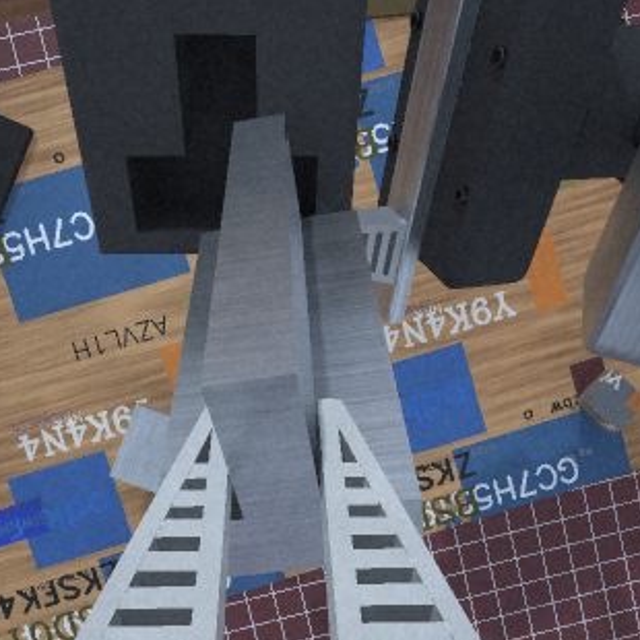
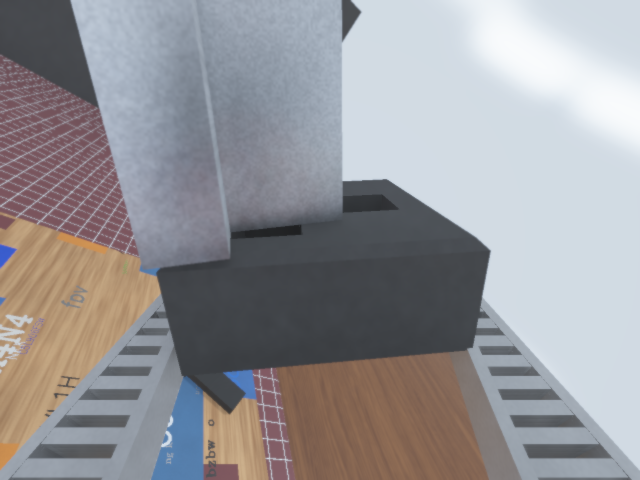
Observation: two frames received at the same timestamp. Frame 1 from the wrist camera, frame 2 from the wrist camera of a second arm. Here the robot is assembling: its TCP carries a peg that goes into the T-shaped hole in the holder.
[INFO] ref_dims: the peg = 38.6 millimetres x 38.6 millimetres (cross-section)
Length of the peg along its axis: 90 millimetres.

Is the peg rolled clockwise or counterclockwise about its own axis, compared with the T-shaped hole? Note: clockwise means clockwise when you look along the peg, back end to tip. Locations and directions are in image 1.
counterclockwise
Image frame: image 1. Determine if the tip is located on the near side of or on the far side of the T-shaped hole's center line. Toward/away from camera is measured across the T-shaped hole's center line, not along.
far side
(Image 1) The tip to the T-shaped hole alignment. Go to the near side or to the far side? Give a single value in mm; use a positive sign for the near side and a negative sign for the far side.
12.2
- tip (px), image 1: [274, 199]
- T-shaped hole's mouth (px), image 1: [221, 143]
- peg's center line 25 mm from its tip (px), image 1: [274, 251]
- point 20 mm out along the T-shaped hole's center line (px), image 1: [215, 179]
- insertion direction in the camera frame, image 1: [-0.02, -0.65, 0.76]
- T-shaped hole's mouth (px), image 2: [310, 205]
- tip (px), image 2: [255, 221]
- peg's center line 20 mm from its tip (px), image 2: [245, 130]
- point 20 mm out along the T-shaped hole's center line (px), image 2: [306, 126]
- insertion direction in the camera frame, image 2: [0.03, 0.93, 0.37]
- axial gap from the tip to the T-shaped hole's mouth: 0.2 mm
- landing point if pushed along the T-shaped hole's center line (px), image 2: [255, 222]
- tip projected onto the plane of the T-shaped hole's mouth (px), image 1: [274, 199]
